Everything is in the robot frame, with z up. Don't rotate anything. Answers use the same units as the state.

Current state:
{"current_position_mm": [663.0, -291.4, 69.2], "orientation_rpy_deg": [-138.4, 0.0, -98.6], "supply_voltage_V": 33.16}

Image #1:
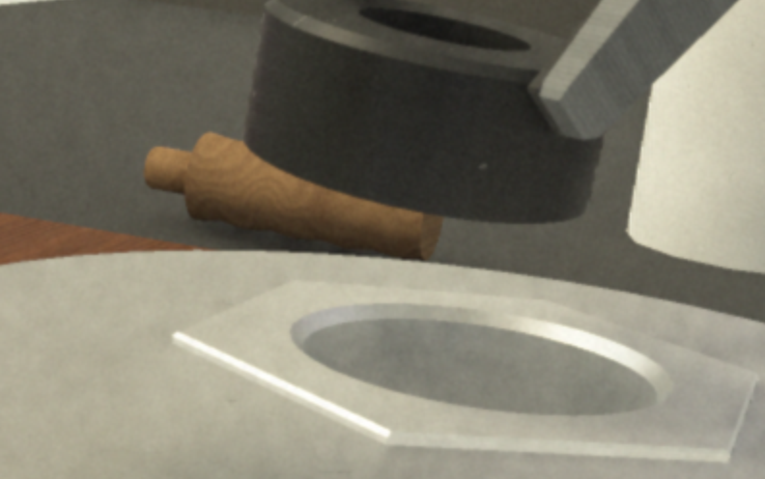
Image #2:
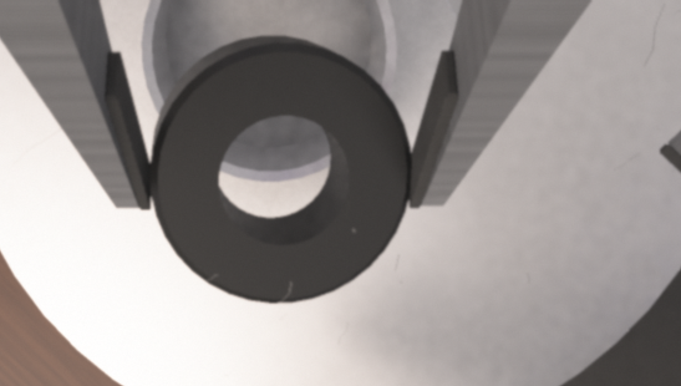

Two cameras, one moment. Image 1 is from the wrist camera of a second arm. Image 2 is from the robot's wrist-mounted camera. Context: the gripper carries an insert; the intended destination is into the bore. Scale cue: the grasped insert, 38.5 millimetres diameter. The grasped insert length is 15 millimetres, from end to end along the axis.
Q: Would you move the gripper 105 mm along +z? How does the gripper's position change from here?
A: [0.0, 0.0, 105.0]
